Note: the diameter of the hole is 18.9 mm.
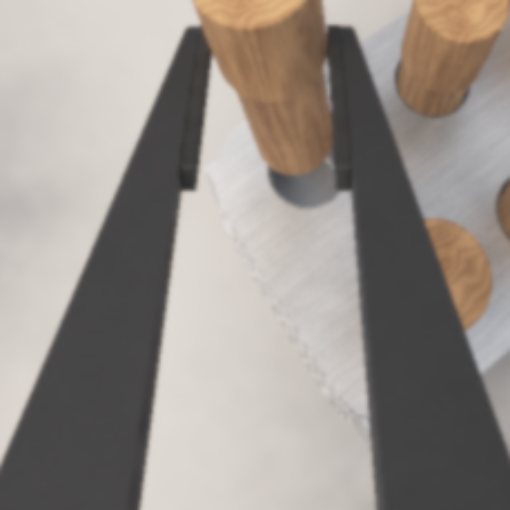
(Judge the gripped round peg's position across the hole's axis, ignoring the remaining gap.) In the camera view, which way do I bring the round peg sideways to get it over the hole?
To the right
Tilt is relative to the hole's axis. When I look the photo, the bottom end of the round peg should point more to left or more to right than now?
left
